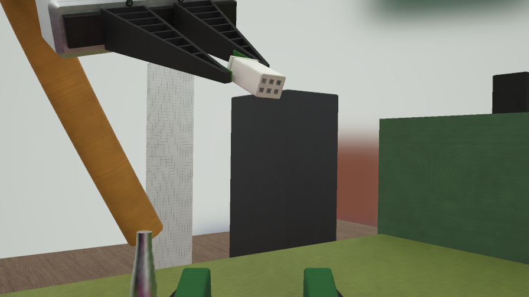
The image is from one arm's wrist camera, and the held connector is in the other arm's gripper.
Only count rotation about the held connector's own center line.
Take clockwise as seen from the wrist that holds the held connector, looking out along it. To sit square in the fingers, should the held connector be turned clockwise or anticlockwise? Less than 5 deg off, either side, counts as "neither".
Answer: clockwise
